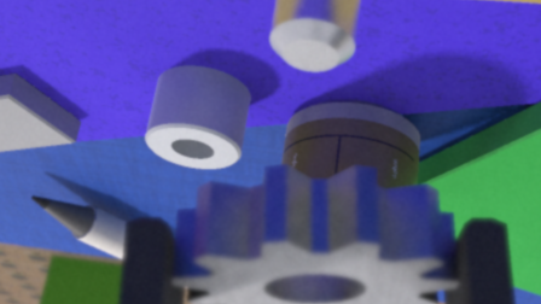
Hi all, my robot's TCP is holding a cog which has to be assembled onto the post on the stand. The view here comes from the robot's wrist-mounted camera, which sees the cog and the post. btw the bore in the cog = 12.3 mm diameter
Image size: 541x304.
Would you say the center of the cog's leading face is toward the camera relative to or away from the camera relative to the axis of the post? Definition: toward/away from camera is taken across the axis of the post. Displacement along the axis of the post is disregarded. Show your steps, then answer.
Leading end at (314, 222), post at (310, 56)
Gap along the axis ≈ 25.8 mm
Pushed straight on, it lands at (336, 46)
Its miss has a component of 12.6 px toward the camera
Scale that way ≈ 3.97 px/mm
Offset = 12.6 / 3.97 = 3.2 mm
=> toward
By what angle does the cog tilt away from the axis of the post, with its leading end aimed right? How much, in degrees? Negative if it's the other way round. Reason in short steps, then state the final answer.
Leading end at (314, 222)
10 mm back along its center line: (315, 300)
If it were straight, that would be at (304, 299)
The difference has a component of 10.1 px right
At about 8.4 px/mm, that's 10.1 / 8.4 = 1.2 mm
Its tail end leans asin(1.2 / 10) = 7° that way, so its leading end points left
=> -7
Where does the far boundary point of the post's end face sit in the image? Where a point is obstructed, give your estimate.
(308, 71)
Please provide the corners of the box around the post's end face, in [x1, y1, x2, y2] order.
[282, 39, 339, 71]
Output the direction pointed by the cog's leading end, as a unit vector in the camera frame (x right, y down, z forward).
[0.01, -0.91, 0.41]
